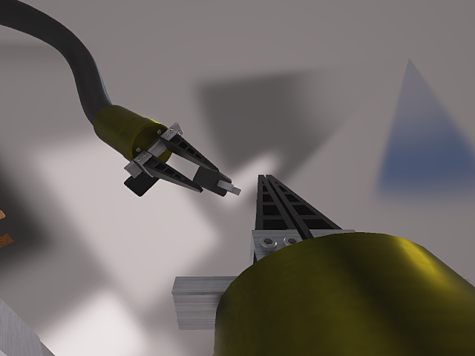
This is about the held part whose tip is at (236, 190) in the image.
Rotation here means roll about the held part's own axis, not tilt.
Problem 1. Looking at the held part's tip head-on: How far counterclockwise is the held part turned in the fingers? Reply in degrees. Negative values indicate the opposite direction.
+20
